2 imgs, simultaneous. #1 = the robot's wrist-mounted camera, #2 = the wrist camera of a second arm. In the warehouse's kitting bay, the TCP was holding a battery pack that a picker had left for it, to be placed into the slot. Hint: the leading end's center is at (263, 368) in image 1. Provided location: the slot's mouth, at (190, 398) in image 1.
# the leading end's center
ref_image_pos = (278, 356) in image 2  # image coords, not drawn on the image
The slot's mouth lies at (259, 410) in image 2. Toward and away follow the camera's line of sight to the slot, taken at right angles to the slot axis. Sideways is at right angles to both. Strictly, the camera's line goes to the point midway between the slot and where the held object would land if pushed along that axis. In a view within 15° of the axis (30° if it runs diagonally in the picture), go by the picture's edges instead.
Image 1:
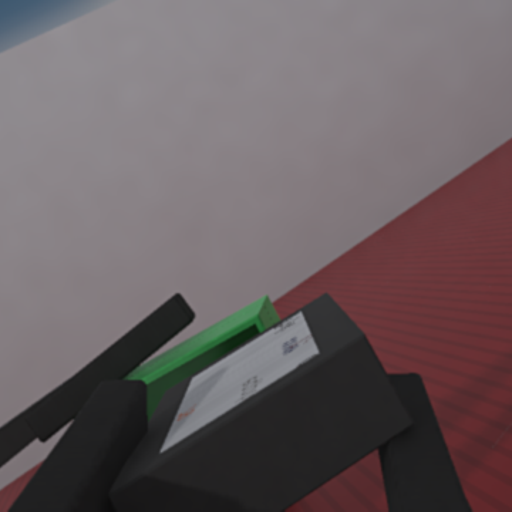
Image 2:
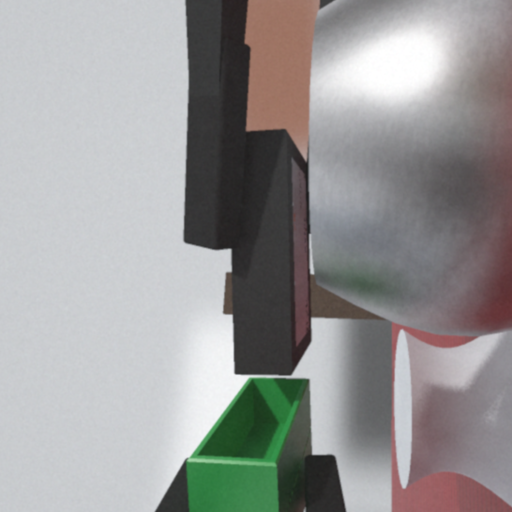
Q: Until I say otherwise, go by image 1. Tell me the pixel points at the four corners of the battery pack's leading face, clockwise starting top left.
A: (166, 390), (326, 291), (358, 348), (197, 450)
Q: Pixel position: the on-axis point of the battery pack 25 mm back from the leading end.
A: (264, 400)
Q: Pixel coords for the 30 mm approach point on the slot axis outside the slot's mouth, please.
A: (158, 451)
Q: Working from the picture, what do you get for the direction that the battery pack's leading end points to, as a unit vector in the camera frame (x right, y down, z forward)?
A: [-0.07, 0.20, 0.98]
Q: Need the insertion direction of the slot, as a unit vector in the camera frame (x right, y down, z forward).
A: [0.01, 0.15, 0.99]
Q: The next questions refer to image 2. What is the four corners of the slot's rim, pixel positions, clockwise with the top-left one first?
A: (252, 378), (303, 379), (270, 459), (196, 455)
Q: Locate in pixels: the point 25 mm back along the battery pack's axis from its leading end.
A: (276, 261)
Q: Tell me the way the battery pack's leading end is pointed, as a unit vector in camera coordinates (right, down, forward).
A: [0.02, 1.00, 0.00]
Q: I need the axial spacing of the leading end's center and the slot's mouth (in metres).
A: 0.0068
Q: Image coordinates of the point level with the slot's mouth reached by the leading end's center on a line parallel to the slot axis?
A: (279, 381)
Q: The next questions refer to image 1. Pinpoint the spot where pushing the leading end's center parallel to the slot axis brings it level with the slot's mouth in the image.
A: (266, 360)
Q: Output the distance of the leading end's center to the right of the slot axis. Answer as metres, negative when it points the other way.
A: 0.0114
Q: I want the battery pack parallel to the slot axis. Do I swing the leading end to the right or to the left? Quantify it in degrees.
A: 3 degrees right
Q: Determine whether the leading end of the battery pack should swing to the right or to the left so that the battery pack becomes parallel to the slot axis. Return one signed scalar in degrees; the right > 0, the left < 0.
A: 3
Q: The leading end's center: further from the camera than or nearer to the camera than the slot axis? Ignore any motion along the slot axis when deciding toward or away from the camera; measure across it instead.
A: Nearer
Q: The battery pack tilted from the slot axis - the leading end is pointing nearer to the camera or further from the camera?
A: Further
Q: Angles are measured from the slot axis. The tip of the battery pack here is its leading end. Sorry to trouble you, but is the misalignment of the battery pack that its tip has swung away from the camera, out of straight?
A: Yes
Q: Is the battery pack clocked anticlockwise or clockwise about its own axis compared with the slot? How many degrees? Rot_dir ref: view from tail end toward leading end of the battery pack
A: 1 degree anticlockwise
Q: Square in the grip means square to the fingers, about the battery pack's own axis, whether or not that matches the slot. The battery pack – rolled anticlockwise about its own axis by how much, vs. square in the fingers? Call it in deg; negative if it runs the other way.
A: 29
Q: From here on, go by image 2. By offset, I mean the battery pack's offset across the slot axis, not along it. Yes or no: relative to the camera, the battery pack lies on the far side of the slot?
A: Yes
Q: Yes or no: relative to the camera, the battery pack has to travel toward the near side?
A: Yes
